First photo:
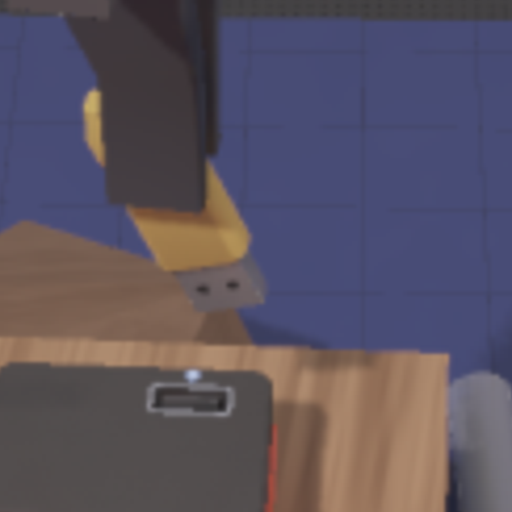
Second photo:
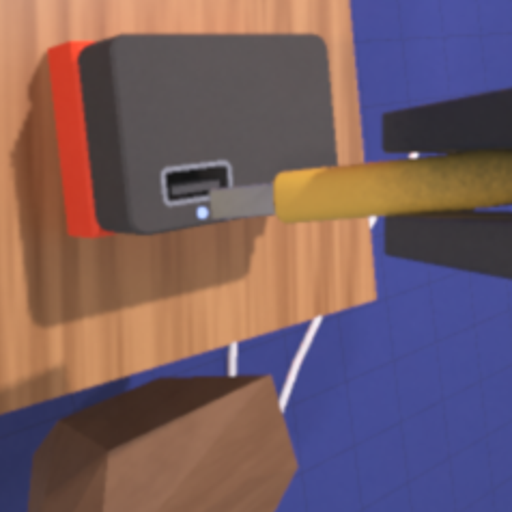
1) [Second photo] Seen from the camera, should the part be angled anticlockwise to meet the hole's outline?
Yes
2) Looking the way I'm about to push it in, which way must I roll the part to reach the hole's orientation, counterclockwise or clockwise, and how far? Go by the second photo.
Counterclockwise, 5°.
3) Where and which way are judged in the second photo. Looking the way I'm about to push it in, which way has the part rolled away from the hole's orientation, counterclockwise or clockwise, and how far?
Clockwise, 5°.
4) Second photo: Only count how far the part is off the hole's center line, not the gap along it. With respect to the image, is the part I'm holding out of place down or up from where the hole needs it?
down
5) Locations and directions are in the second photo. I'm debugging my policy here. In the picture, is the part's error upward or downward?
Downward
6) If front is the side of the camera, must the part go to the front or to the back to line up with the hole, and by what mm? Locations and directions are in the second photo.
To the back, 6.7 mm.
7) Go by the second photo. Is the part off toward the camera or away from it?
toward
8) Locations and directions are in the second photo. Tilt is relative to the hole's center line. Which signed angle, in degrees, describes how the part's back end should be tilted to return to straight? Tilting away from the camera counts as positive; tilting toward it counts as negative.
-20°
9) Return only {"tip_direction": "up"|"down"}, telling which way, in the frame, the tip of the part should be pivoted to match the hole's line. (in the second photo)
{"tip_direction": "up"}
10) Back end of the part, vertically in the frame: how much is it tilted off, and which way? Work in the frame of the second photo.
5°, up
